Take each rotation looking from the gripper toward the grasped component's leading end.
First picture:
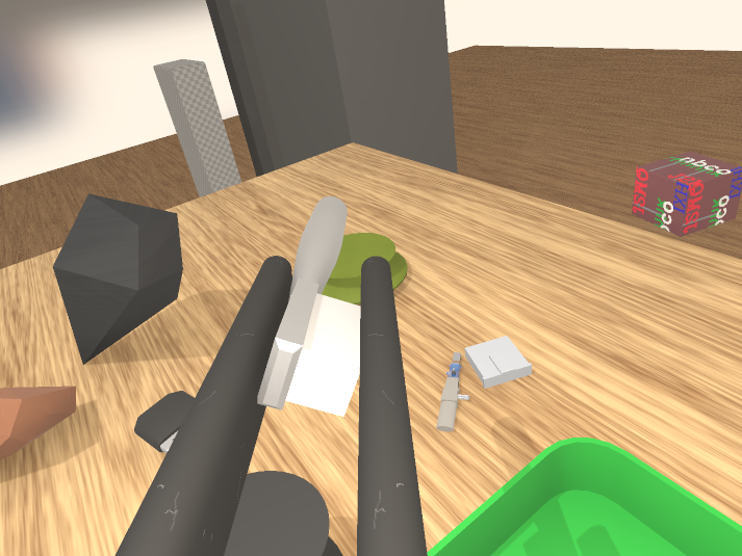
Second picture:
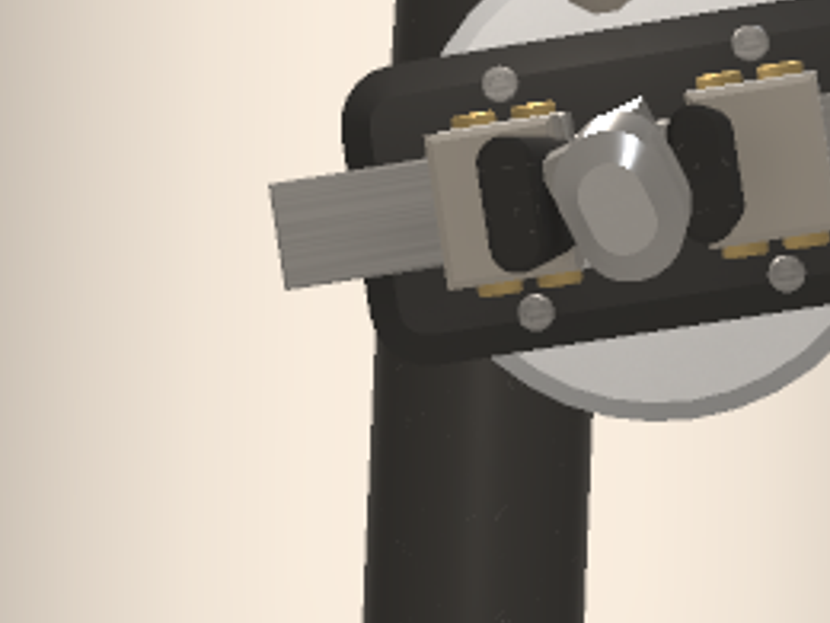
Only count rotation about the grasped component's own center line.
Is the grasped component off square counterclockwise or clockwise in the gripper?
clockwise
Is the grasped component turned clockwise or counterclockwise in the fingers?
clockwise
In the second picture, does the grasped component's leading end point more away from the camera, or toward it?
toward
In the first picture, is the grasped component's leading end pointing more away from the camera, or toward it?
away
